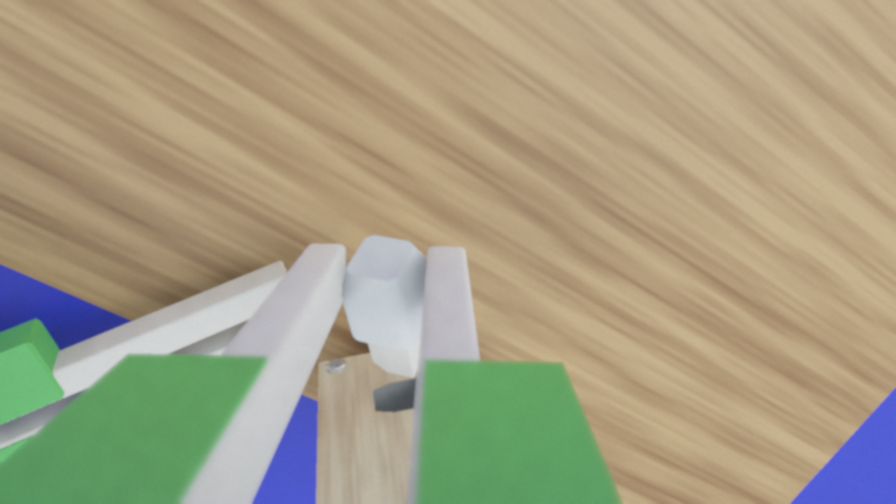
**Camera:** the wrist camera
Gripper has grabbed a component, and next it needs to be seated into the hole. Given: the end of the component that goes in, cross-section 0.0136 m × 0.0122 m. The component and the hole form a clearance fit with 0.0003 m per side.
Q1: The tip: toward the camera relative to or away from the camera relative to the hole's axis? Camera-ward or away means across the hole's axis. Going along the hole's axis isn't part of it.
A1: toward
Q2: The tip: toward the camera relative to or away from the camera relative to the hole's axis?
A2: toward
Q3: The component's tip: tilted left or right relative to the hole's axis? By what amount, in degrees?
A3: right, 2.1 degrees
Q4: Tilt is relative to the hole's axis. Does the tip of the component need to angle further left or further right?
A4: Further left
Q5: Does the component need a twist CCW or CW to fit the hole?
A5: It needs a 31.3° twist CCW.
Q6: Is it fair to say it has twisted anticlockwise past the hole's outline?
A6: No
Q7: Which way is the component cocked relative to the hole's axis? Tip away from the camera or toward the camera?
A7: away
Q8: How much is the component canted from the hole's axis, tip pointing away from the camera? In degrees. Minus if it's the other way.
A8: +19.9
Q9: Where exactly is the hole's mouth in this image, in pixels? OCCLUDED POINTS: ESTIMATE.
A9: (396, 396)
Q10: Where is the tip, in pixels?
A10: (401, 352)
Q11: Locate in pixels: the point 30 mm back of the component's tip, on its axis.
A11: (383, 271)
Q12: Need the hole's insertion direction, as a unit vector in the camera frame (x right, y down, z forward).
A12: [0.11, 0.91, 0.39]
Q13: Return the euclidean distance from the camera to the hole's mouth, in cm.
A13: 18.5 cm
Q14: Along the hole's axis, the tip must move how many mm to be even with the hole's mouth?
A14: 14.0 mm
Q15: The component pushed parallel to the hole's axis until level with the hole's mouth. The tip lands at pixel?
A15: (408, 397)
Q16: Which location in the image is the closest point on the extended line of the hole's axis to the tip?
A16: (389, 352)
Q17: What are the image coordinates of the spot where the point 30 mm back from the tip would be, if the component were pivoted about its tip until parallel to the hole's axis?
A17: (384, 248)
